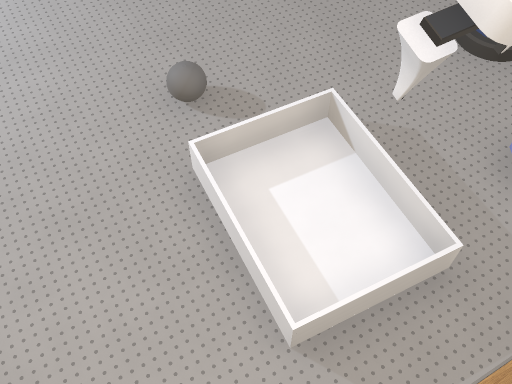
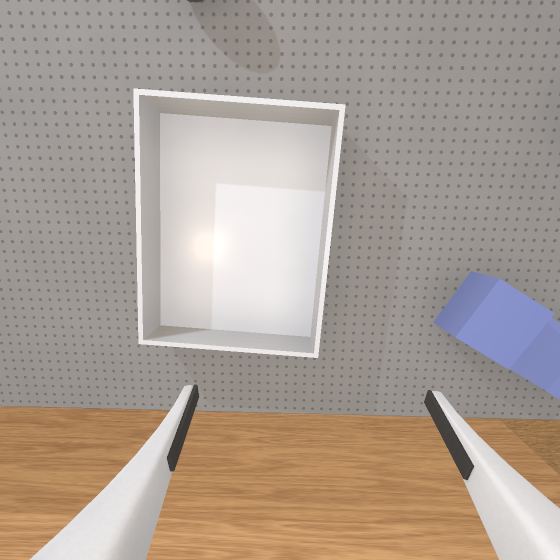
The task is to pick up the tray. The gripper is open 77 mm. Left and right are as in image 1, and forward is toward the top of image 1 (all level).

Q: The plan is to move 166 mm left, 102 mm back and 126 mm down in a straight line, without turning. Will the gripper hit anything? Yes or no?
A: No
